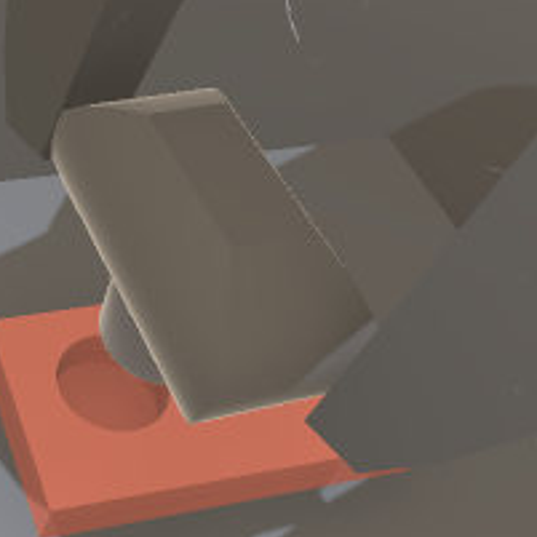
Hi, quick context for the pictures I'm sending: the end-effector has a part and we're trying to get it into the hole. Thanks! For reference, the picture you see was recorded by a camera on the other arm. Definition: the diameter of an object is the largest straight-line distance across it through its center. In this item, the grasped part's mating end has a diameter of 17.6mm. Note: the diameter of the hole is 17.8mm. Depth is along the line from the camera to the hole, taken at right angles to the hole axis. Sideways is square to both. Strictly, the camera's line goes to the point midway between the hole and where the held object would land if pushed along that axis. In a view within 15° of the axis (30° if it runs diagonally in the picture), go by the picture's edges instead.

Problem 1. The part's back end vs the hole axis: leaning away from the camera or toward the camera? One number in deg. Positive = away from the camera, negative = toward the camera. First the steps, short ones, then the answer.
Lower end at (160, 335)
30 mm back along its center line: (224, 183)
If it were straight, that would be at (224, 184)
The difference has a component of 1.1 px away from the camera
At about 5.76 px/mm, that's 1.1 / 5.76 = 0.2 mm
Its back end leans asin(0.2 / 30) = 0° that way
Answer: 0
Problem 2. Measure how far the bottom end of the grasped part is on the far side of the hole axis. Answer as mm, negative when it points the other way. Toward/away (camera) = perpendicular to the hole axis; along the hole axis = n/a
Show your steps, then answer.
Lower end at (160, 335), hole at (113, 381)
Gap along the axis ≈ 19.1 mm
Pushed straight in, it lands at (128, 408)
Its miss has a component of 18.8 px toward the camera
Scale that way ≈ 5.27 px/mm
Offset = 18.8 / 5.27 = 3.6 mm
Answer: -3.6
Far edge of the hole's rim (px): (130, 340)
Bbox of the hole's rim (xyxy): [56, 334, 170, 431]
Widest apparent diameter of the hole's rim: 117 px
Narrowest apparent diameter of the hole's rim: 92 px
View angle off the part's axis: 40°
